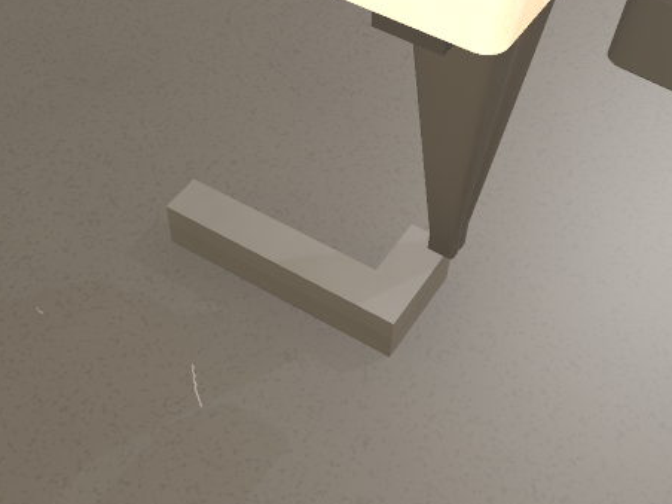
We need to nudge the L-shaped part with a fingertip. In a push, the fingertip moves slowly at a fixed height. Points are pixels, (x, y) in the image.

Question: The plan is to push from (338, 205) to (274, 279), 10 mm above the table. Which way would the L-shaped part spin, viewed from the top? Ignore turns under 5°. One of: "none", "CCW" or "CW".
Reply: CCW
